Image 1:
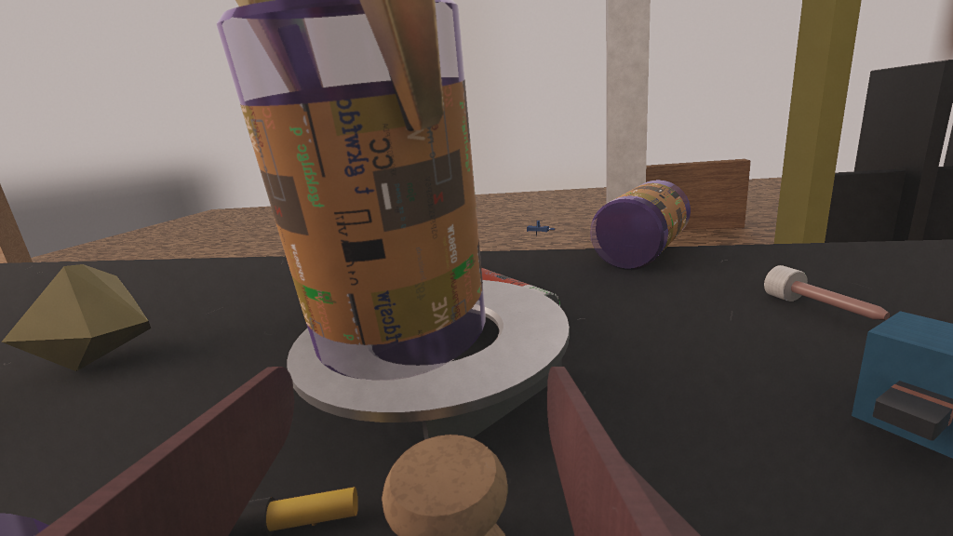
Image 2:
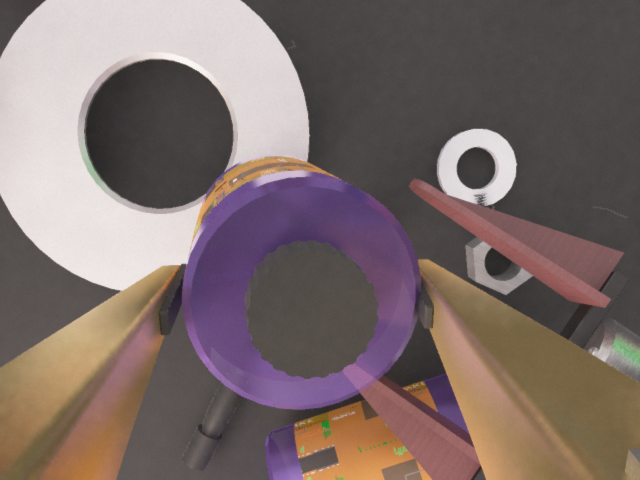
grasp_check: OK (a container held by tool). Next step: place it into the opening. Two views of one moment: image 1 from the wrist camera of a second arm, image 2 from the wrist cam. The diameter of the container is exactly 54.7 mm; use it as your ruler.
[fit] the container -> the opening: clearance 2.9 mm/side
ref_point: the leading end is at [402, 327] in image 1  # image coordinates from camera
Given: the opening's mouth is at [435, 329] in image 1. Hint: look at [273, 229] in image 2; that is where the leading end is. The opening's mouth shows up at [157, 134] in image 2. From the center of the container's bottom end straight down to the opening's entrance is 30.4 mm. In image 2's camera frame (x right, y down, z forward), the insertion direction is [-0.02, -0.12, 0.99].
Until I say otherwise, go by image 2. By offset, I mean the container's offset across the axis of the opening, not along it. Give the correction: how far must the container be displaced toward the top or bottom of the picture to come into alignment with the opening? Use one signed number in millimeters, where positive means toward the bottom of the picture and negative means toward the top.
-35.8 mm

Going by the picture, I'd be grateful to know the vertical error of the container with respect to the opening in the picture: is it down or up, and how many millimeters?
Down, 35.8 mm

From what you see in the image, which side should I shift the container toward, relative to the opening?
The left

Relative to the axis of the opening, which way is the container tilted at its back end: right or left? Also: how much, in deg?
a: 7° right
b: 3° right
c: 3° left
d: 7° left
a

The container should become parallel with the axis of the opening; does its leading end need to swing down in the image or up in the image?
down

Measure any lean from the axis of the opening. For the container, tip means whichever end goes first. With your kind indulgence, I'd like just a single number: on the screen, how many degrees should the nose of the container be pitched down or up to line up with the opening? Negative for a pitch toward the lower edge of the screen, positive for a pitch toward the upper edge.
-5°

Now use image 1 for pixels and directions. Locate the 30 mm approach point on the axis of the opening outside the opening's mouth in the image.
[427, 269]

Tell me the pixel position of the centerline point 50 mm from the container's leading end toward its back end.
[373, 176]

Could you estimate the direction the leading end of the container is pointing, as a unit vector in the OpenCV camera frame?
[0.09, 0.89, 0.44]

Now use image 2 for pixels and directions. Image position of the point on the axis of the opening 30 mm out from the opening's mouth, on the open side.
[138, 129]

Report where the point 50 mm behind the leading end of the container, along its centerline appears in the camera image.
[287, 259]

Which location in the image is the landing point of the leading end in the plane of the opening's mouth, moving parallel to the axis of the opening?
[276, 222]

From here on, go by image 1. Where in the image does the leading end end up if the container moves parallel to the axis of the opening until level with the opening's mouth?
[414, 407]
